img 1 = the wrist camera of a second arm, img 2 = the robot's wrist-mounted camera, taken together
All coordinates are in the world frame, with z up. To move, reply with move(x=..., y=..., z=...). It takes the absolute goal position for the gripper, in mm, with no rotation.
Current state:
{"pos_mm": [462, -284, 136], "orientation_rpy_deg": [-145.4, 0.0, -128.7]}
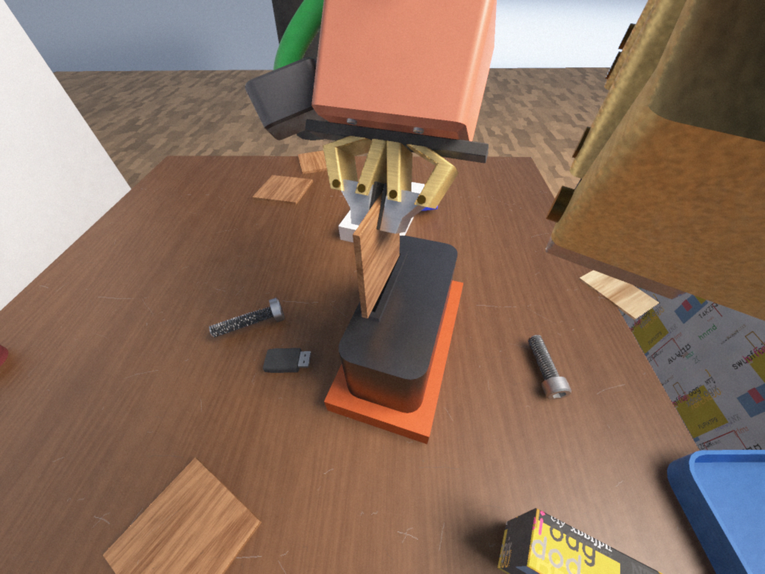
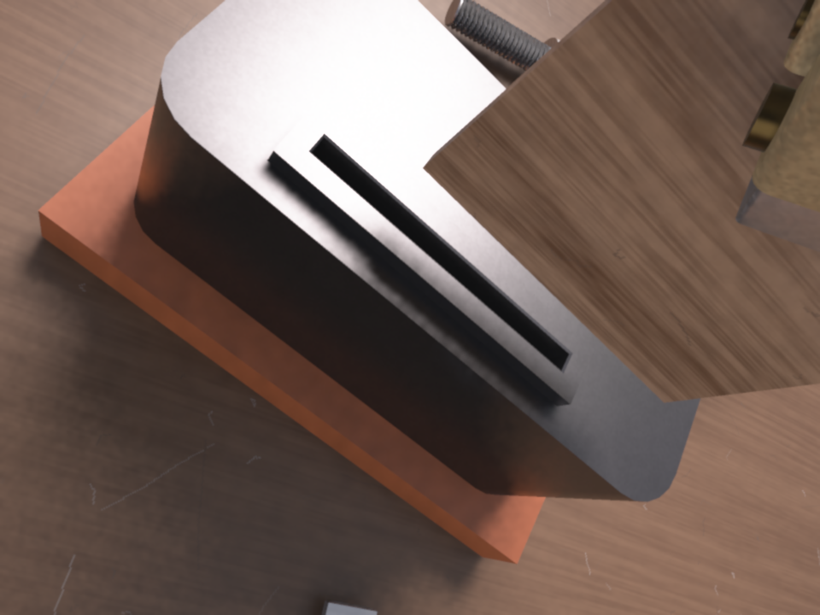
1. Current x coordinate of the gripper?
462 mm

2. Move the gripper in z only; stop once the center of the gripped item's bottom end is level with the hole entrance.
move(x=462, y=-284, z=124)
